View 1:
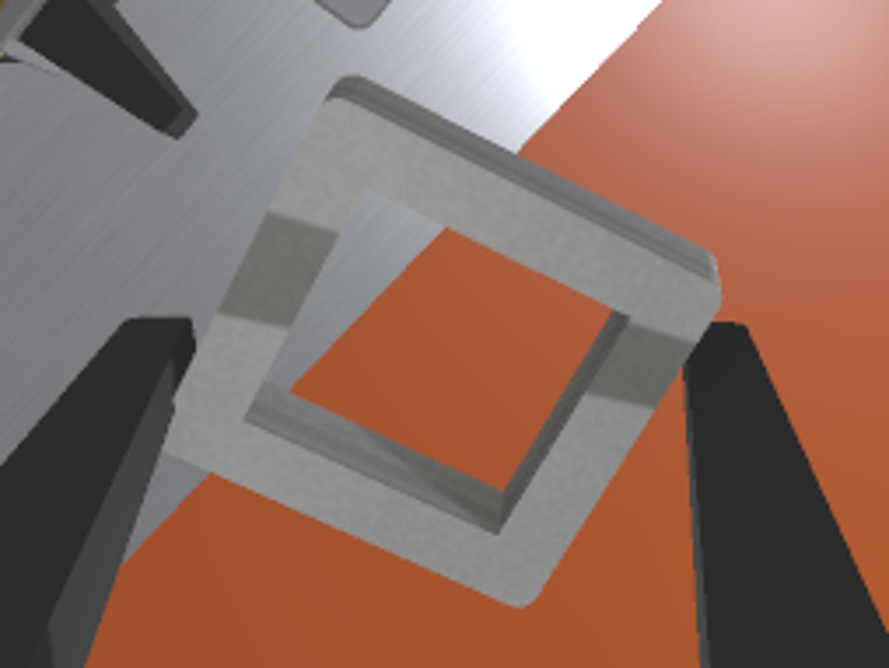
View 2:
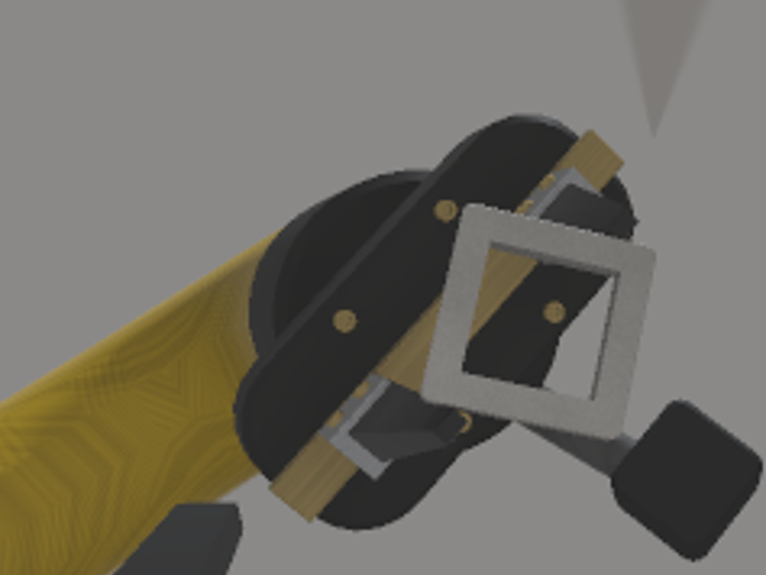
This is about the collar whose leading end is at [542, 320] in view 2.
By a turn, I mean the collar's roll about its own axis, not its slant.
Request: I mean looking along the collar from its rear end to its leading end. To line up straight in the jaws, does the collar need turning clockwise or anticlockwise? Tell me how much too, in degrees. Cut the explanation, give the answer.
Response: 28° anticlockwise
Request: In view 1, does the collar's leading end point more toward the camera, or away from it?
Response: Away
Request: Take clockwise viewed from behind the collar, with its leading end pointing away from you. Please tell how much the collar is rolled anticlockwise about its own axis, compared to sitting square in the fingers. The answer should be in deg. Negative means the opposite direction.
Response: -28
